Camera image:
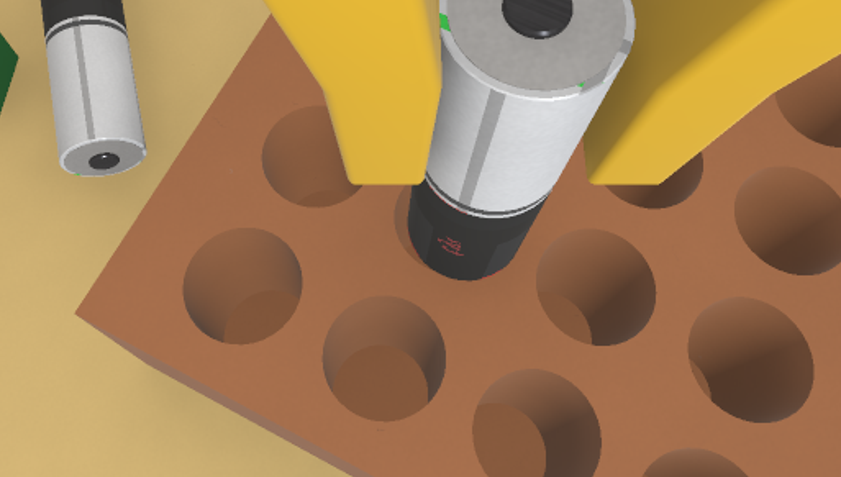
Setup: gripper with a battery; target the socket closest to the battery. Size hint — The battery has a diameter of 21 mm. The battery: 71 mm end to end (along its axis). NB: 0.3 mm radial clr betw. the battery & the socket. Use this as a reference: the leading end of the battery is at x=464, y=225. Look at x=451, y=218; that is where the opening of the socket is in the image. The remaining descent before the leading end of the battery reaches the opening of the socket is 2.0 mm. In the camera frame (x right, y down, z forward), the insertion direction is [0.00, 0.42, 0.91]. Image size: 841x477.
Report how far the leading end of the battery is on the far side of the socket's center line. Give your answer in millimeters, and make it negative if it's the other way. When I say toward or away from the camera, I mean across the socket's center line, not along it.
-1.3
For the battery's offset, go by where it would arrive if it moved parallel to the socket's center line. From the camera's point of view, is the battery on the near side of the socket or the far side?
The near side.
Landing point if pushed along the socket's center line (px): x=463, y=228
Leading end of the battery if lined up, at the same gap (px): x=452, y=214
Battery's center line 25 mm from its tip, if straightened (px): x=481, y=173
